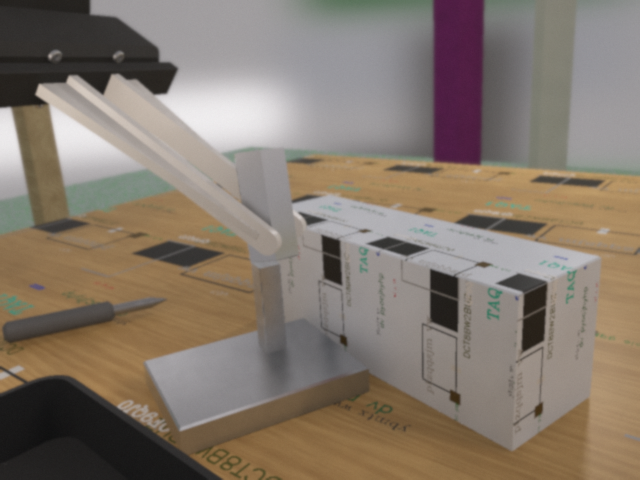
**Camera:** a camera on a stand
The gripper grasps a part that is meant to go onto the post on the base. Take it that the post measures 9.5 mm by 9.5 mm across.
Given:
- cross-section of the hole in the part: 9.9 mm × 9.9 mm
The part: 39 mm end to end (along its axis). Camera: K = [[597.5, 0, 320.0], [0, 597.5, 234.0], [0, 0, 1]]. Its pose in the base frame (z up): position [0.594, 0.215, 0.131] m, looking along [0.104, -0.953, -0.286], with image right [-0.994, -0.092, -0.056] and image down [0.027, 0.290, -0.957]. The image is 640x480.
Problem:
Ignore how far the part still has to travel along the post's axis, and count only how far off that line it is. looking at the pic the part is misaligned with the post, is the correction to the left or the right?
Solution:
to the left
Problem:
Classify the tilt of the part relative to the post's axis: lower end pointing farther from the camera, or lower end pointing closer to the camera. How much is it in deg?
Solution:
10.3 degrees closer
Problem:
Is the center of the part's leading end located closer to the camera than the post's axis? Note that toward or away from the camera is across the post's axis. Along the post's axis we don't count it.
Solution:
yes
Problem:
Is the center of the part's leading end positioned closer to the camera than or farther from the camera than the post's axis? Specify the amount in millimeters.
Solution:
24.3 mm closer
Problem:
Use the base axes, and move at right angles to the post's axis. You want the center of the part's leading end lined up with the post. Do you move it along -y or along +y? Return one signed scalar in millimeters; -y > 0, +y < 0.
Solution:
23.1
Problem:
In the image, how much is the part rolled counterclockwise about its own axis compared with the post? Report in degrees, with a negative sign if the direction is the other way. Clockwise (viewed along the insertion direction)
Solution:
-17.8
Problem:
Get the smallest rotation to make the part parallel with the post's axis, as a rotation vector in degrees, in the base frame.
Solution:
[-9, -5, 0]
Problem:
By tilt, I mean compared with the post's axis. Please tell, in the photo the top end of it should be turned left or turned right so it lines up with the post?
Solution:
right
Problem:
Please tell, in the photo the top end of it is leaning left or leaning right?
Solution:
left
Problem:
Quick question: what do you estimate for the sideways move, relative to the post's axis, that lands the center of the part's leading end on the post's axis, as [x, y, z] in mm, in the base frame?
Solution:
[8.3, -23.1, 0.0]
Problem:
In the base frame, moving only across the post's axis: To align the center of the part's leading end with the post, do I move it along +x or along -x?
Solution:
+x
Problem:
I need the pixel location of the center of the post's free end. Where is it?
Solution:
[265, 263]
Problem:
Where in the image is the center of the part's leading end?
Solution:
[274, 257]
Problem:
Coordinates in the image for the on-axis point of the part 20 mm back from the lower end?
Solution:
[266, 203]
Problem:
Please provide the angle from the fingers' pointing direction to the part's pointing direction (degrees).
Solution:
47.5
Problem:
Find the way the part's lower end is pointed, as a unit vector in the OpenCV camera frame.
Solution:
[0.13, 0.98, 0.12]
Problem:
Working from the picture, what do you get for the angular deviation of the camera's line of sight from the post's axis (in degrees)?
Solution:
71.0
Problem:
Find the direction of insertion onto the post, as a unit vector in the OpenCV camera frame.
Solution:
[0.06, 0.96, 0.29]
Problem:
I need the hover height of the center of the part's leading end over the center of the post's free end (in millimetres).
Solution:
10.4
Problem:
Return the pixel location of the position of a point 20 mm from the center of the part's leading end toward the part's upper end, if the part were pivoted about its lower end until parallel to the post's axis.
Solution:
[269, 204]
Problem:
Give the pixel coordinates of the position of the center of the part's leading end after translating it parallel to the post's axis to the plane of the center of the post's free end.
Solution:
[276, 283]
